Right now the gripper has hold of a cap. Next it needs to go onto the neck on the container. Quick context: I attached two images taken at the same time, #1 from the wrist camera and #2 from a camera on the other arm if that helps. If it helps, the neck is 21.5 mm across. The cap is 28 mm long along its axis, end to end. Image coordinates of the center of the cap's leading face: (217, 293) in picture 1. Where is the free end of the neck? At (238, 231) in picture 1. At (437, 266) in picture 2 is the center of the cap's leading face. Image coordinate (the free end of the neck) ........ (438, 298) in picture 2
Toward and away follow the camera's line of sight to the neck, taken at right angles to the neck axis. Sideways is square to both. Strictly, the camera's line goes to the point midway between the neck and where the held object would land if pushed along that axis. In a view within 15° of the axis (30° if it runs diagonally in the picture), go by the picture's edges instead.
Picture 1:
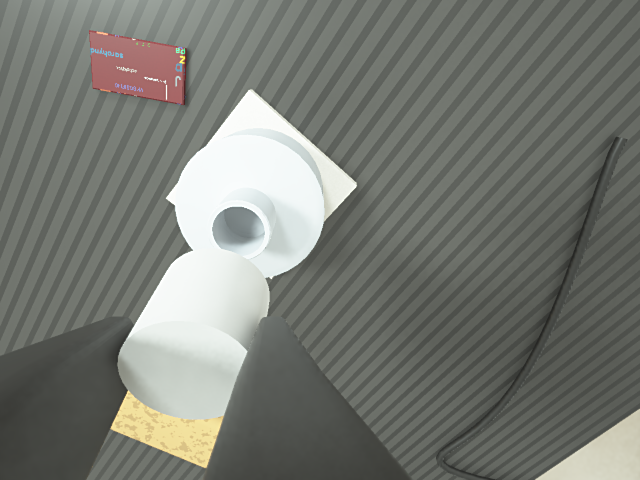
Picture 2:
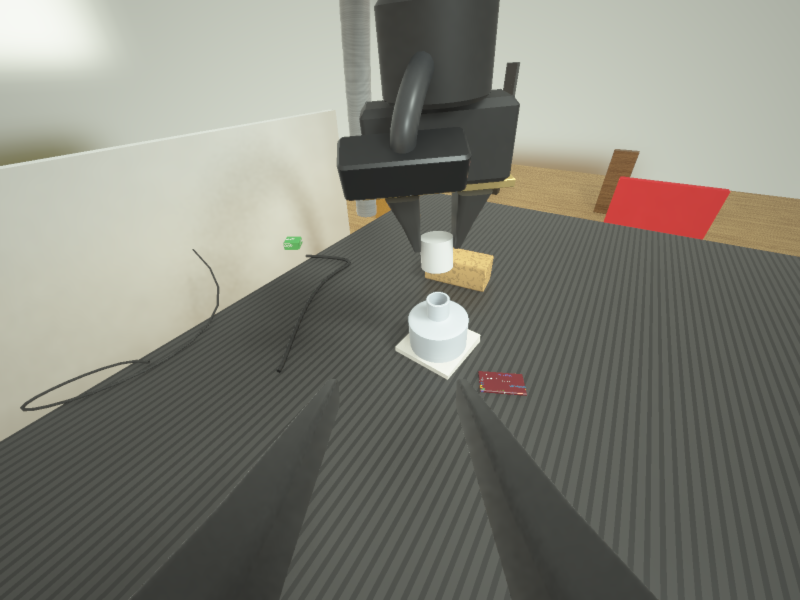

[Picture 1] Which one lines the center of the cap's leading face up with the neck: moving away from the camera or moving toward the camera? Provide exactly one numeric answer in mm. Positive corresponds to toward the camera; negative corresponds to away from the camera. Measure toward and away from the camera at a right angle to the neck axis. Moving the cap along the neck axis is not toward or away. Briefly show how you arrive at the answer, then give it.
Picture 1: leading end at (217, 293), neck at (238, 231)
Picture 2: leading end at (437, 266), neck at (438, 298)
Let g be the gap along the axis, d the offset away from picture 1's camera, and s the offset to the right in picture 1
s ≈ 3.0 mm
In picture 1 it looks 16.8 mm out along the axis: 0.37 g + 0.93 d - 0.03 s = 16.8
In picture 2 it looks 28.6 mm out along the axis: 0.76 g + 0.6 d + 0.24 s = 28.6
Solving: g = 32.6 mm, d = 5.2 mm
=> 5.2

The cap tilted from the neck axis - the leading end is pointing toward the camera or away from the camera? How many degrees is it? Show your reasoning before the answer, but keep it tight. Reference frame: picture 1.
Leading end at (217, 293)
20 mm back along its center line: (197, 347)
If it were straight, that would be at (195, 336)
The difference has a component of 9.4 px away from the camera
At about 3.88 px/mm, that's 9.4 / 3.88 = 2.4 mm
Its back end leans asin(2.4 / 20) = 7° that way, so its leading end points toward the camera
=> Toward, 7°

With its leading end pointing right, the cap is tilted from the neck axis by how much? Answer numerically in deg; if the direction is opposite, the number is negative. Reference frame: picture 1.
-4

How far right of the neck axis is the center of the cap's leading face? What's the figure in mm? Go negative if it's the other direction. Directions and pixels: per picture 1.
3.0

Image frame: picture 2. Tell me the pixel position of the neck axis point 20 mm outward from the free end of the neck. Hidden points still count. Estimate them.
(438, 281)

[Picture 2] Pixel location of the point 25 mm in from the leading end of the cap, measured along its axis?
(436, 239)

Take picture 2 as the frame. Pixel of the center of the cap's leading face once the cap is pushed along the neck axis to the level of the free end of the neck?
(437, 294)

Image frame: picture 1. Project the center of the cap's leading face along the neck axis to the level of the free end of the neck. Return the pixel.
(239, 248)
